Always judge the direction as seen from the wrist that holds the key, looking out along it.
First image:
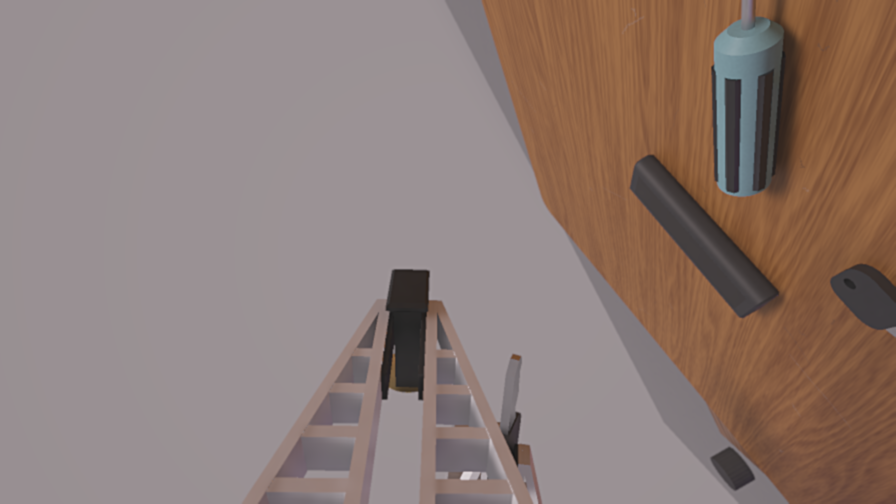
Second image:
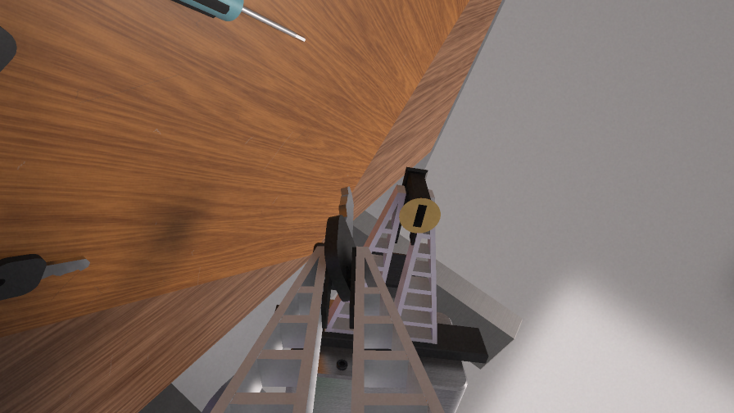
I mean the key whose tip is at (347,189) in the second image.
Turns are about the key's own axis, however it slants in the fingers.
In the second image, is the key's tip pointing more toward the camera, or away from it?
away

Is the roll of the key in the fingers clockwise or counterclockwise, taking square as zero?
counterclockwise

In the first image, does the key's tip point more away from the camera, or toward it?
toward

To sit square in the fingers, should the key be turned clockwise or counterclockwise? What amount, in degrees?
15 degrees clockwise
